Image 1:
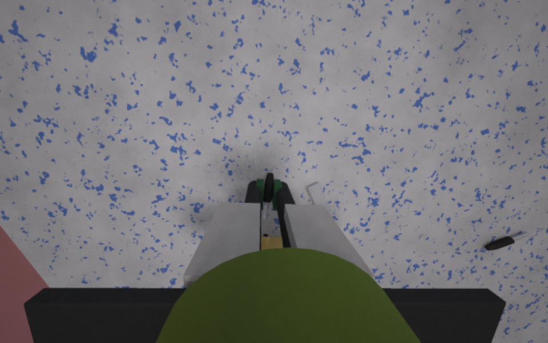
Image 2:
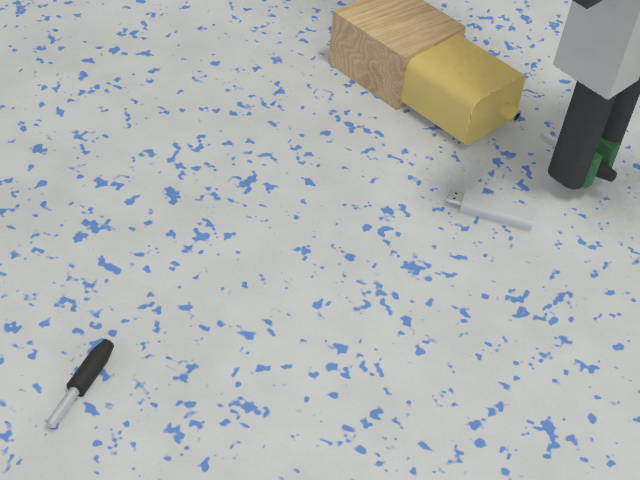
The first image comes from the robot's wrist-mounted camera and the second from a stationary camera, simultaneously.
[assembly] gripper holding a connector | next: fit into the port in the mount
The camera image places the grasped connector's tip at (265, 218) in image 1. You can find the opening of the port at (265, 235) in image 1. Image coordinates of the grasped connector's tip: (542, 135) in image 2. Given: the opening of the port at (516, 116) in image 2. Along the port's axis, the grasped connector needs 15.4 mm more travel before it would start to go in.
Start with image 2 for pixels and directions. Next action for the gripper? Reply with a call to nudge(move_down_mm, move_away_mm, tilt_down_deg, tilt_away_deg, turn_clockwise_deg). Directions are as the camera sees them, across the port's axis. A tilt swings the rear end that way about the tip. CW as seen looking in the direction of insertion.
nudge(-0.8, -2.2, 2, 6, 0)
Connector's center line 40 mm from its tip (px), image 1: (270, 176)
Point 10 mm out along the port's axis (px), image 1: (266, 225)
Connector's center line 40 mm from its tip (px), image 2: (609, 174)
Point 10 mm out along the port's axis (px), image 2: (533, 127)
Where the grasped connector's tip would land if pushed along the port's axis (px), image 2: (517, 119)
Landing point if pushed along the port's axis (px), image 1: (264, 234)
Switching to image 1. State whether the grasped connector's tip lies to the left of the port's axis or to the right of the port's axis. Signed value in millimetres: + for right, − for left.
-1.2
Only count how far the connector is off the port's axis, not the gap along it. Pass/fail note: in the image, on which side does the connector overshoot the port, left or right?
Left
